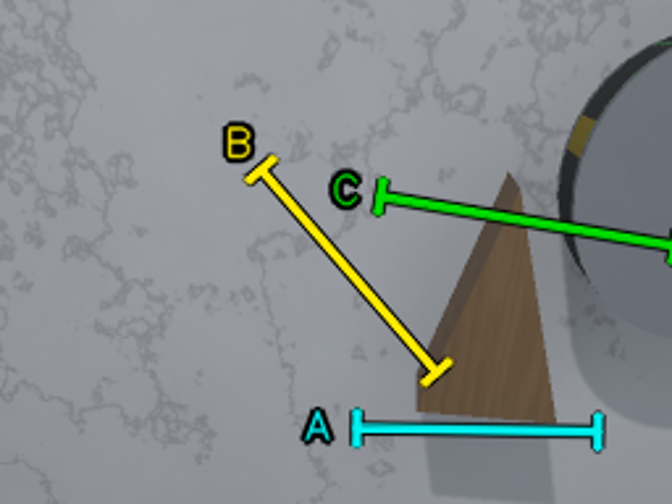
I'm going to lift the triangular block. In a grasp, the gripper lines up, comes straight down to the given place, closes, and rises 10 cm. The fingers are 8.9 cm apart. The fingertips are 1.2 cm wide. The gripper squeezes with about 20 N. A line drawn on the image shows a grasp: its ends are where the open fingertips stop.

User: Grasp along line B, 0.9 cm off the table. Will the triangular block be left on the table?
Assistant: Yes.
